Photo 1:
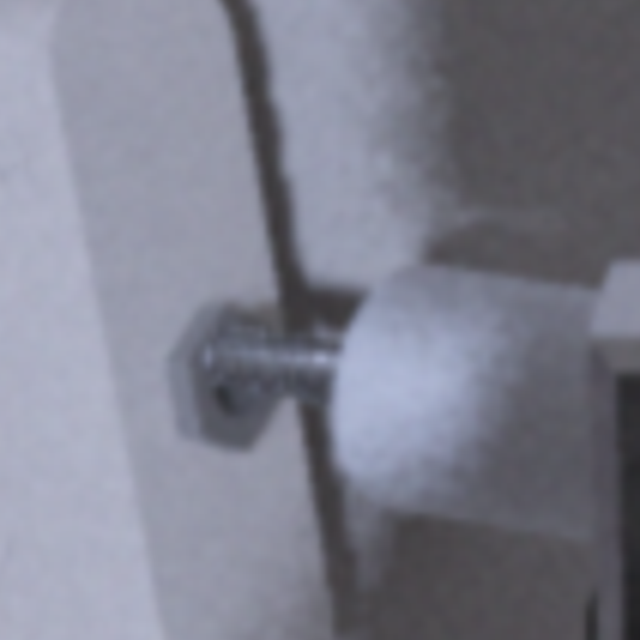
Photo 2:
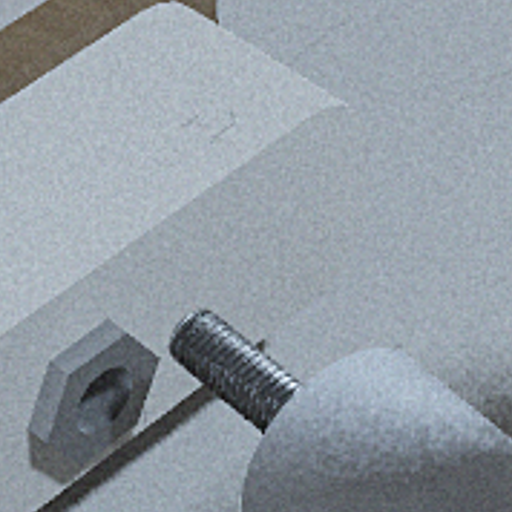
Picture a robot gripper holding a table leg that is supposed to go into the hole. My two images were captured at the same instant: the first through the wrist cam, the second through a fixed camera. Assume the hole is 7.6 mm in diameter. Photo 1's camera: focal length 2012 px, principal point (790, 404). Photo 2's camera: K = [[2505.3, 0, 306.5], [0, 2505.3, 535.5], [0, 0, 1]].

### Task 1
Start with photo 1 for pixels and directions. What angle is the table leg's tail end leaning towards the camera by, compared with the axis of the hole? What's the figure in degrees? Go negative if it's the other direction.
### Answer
1
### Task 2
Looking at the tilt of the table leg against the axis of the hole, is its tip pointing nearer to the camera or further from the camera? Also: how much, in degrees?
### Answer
Further, 1°
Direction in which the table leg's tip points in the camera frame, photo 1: [-0.90, -0.14, 0.41]
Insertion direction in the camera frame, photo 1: [-0.92, -0.02, 0.39]
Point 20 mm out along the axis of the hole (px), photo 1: (407, 382)
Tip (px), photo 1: (223, 356)
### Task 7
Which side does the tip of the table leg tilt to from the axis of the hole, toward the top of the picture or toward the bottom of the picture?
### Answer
Up
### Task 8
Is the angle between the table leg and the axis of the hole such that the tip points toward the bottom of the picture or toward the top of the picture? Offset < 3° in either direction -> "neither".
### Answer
Up
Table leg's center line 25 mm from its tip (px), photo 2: (363, 475)
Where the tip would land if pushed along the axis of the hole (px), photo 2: (136, 295)
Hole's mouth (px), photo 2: (104, 400)
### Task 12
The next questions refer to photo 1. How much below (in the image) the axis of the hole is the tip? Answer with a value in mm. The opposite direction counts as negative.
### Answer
-2.3
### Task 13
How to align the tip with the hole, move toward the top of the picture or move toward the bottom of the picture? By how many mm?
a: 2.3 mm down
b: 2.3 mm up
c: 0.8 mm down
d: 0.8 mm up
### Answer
a
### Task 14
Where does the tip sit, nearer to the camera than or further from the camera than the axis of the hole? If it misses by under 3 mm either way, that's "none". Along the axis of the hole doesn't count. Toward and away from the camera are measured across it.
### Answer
Nearer
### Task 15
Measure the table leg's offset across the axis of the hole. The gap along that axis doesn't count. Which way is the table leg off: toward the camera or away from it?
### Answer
Toward the camera, 11.6 mm.
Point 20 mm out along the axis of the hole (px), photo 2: (248, 505)
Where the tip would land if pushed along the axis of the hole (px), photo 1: (157, 355)
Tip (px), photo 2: (191, 334)
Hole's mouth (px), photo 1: (237, 380)
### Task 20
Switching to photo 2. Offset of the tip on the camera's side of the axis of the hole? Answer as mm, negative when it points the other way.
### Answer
6.2
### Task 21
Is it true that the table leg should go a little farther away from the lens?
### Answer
Yes
